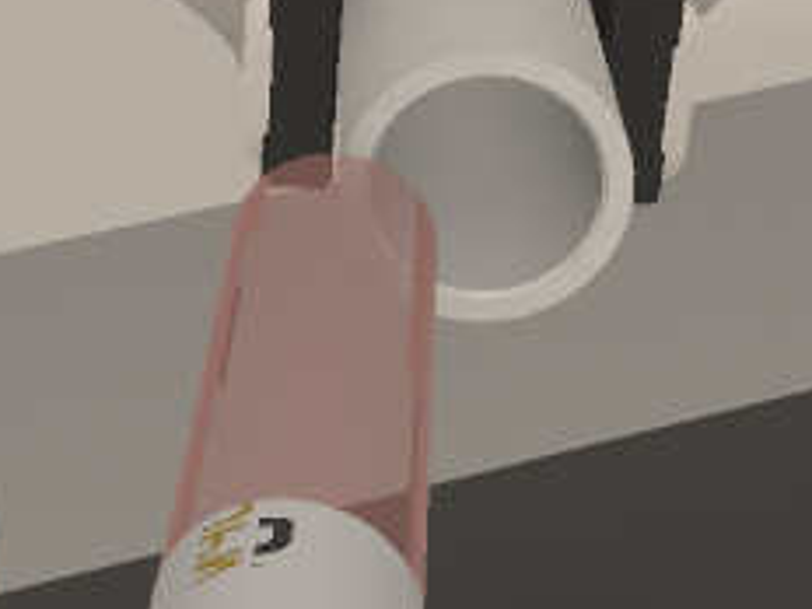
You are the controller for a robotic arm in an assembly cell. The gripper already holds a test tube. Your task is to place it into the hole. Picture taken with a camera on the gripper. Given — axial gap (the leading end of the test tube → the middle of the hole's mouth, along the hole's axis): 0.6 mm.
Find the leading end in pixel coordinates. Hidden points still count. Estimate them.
(334, 244)
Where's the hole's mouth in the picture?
(486, 189)
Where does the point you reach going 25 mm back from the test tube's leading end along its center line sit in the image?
(316, 388)
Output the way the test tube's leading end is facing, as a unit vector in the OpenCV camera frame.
[0.12, -0.46, 0.88]
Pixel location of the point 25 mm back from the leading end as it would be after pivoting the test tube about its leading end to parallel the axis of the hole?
(335, 389)
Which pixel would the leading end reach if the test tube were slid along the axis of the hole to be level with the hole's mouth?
(334, 241)
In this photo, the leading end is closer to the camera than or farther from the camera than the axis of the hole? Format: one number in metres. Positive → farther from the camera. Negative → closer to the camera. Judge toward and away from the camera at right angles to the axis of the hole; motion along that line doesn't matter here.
0.0033
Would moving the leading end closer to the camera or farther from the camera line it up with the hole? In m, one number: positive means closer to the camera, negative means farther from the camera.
0.0033
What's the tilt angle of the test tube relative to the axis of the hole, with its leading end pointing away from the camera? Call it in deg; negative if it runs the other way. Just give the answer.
0
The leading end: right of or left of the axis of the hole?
left
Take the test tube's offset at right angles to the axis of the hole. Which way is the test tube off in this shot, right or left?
It's off to the left.
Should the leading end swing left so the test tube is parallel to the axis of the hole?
yes
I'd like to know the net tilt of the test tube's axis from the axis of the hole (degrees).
3
